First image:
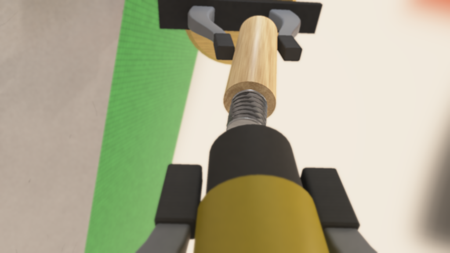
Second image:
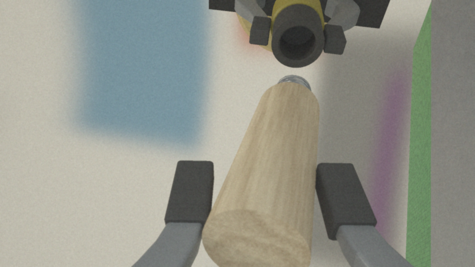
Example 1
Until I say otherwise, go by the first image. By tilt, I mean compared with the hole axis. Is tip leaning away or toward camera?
away

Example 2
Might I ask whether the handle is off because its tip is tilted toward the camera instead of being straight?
No

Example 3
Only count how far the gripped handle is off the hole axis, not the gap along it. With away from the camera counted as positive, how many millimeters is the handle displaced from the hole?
10.1 mm

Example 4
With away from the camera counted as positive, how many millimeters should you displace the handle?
-10.1 mm

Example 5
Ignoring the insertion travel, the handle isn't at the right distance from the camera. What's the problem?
It's too far from the camera.

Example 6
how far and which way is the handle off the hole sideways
1.1 mm left

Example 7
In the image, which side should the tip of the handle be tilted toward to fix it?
Right
